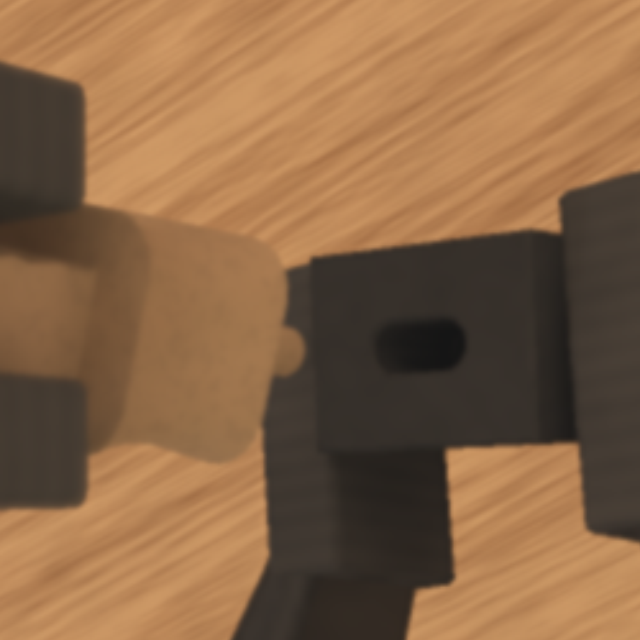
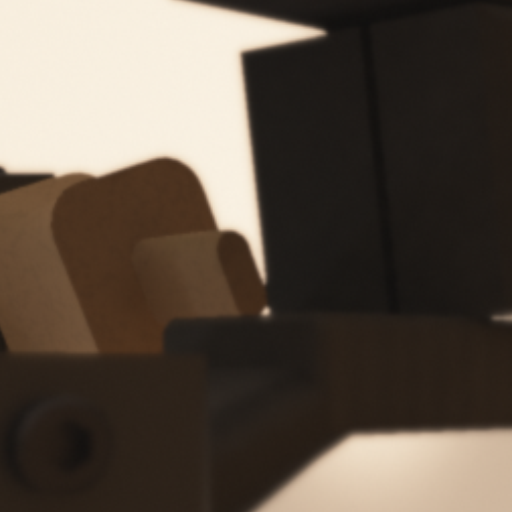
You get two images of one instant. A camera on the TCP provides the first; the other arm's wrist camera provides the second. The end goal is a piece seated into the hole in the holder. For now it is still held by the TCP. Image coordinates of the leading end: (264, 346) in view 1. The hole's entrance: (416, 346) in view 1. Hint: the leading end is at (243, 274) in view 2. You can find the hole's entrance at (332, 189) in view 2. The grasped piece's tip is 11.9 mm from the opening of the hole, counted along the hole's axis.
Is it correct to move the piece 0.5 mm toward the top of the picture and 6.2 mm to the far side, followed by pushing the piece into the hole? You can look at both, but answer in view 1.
No. That move goes the wrong way. Swing the piece's back end 3 degrees toward the bottom of the picture, pivoting on its leading end. Twist it 16 degrees counterclockwise, as seen from its back end. Shift the piece 0.5 mm toward the top of the picture and 6.2 mm to the near side. Then guide it straight in.

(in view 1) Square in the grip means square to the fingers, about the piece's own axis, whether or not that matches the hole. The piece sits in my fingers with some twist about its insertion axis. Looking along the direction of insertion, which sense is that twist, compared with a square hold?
Clockwise

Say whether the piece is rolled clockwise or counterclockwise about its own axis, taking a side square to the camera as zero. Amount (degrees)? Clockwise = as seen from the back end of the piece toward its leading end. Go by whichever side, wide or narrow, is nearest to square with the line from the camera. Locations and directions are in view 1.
Clockwise, 6 degrees
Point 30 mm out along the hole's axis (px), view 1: (173, 334)
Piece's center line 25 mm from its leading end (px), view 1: (31, 316)
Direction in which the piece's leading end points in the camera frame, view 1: [0.64, 0.00, 0.77]
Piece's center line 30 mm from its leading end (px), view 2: (48, 293)
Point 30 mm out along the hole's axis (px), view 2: (100, 217)
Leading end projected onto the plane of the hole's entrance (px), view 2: (341, 266)
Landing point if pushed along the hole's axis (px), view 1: (352, 350)

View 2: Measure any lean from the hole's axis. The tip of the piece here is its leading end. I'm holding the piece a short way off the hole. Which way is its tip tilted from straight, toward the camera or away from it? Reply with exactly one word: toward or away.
toward

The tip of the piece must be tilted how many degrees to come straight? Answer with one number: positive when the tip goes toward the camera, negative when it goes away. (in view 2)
-3°
